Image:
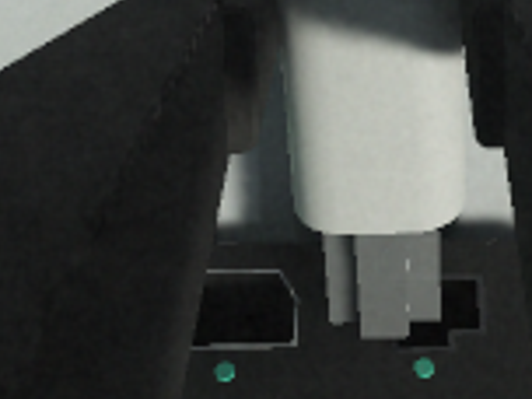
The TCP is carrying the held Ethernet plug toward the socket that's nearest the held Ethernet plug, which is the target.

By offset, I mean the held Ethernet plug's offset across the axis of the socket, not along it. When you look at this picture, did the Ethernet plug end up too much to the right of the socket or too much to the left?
left

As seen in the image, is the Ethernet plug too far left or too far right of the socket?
Too far left

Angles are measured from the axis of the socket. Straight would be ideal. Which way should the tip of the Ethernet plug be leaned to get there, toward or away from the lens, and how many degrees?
Away from the lens, 3°

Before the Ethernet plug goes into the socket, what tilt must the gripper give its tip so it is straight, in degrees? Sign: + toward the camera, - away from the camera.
-3°
